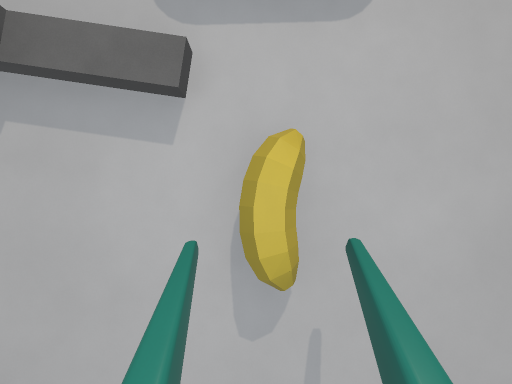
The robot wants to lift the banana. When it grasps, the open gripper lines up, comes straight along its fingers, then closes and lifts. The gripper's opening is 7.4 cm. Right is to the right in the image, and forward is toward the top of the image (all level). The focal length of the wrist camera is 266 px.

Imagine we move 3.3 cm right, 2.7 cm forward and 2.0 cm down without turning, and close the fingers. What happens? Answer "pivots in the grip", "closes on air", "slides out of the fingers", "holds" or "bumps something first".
bumps something first

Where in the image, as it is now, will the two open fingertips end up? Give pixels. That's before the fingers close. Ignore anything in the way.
(263, 191) and (391, 190)

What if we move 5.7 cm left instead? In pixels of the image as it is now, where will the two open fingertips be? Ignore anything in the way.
(80, 246) and (231, 243)

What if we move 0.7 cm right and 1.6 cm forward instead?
(212, 213) and (360, 211)

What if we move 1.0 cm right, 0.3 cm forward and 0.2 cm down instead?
(219, 239) and (365, 237)
